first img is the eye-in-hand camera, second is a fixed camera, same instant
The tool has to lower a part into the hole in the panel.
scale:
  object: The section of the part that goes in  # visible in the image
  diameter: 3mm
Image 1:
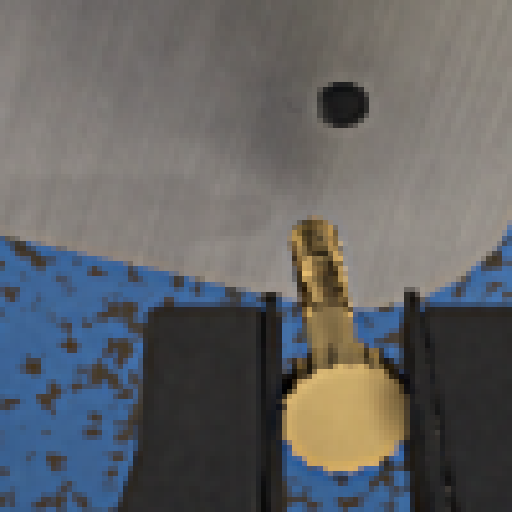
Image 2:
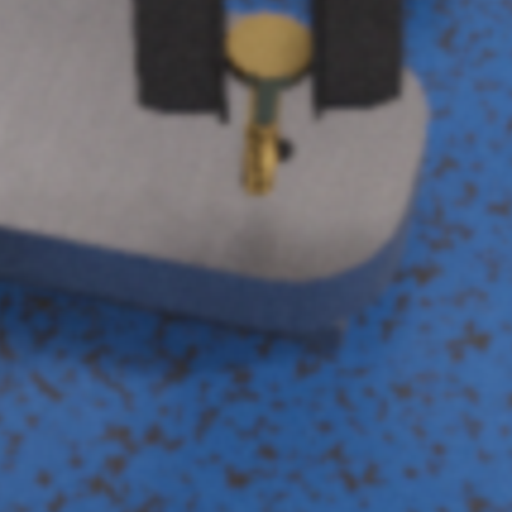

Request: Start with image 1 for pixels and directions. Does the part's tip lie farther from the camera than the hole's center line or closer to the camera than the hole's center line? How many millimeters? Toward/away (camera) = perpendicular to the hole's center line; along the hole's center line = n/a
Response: farther, 6.8 mm
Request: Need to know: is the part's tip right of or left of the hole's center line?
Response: left
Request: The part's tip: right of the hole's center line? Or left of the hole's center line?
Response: left
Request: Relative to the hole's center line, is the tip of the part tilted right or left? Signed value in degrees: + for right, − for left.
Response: -3
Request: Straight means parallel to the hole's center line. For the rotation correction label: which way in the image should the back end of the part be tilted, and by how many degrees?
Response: Left, 3°
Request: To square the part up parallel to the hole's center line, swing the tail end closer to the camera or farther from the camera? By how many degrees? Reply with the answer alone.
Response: 0 deg
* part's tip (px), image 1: (313, 237)
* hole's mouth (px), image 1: (342, 104)
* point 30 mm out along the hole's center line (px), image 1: (377, 405)
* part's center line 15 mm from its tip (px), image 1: (340, 386)
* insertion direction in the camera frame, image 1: [-0.01, -0.40, 0.92]
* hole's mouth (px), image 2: (276, 149)
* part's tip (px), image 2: (257, 184)
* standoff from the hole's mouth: 3.6 mm
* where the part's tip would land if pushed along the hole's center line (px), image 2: (257, 211)
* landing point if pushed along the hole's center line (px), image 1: (310, 205)
